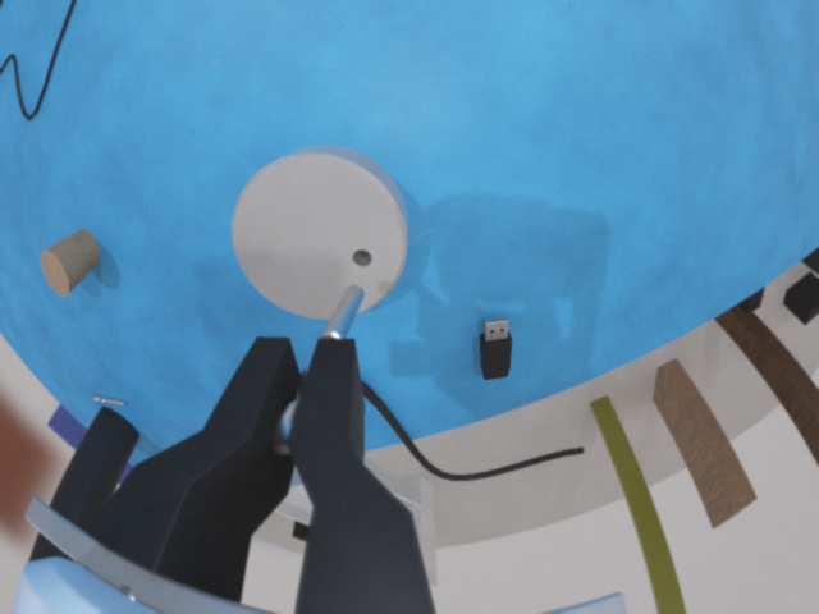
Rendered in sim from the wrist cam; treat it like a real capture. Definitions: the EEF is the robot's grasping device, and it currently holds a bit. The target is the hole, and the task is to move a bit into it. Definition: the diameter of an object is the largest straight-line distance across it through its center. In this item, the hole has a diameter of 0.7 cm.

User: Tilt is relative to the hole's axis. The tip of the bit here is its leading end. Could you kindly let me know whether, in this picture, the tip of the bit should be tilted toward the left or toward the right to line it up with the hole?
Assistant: The tip should be tilted toward the left.

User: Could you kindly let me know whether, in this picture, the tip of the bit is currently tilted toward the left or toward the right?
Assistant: The tip is tilted toward the right.

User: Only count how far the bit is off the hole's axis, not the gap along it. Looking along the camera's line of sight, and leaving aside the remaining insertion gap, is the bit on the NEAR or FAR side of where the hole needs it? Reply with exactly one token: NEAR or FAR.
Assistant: FAR

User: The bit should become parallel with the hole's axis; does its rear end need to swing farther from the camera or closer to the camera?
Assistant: Farther

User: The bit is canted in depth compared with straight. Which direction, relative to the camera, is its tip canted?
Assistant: Away from the camera

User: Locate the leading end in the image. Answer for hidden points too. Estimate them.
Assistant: (355, 292)

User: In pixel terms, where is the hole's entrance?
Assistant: (362, 259)

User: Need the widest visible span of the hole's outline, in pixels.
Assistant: 18

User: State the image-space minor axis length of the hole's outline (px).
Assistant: 16

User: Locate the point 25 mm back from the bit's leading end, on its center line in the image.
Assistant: (334, 335)

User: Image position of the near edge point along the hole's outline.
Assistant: (364, 251)

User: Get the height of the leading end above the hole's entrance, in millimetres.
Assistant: 18.2

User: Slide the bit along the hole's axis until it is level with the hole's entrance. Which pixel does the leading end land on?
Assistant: (362, 266)

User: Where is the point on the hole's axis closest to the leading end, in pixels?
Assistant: (355, 284)

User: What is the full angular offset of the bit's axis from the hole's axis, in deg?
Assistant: 7
